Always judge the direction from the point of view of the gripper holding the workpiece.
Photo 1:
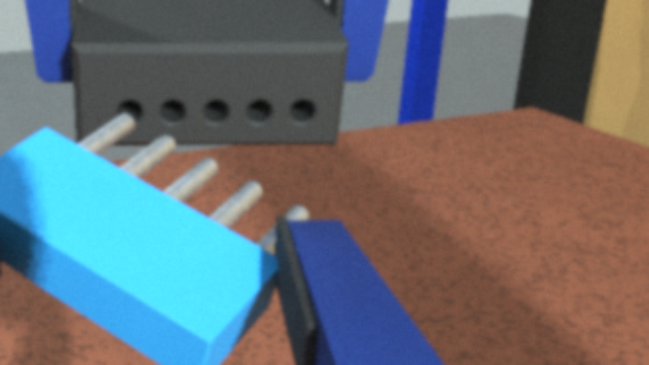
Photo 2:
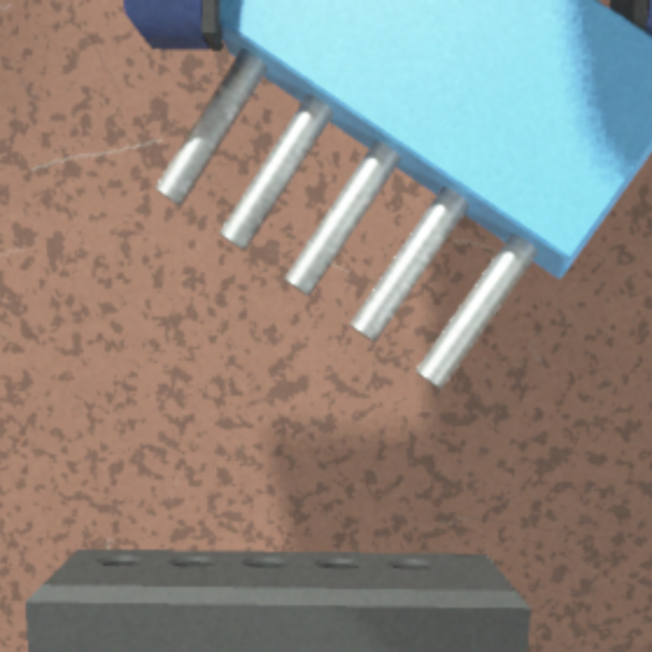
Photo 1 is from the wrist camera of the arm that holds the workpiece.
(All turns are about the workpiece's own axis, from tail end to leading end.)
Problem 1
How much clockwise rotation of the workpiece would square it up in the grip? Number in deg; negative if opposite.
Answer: -11
